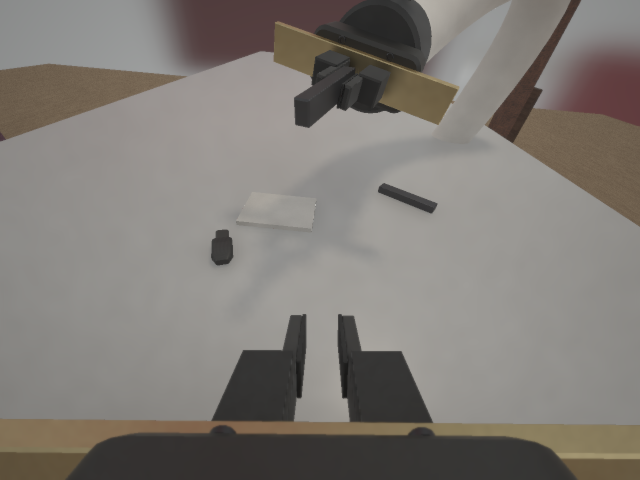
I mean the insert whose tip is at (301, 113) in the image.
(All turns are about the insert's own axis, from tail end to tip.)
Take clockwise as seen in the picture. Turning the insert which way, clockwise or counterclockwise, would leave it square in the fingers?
clockwise

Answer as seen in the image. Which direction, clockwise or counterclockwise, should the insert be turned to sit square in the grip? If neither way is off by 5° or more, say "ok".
clockwise

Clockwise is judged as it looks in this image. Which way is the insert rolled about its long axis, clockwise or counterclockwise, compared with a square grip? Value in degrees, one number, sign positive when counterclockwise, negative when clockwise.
+10
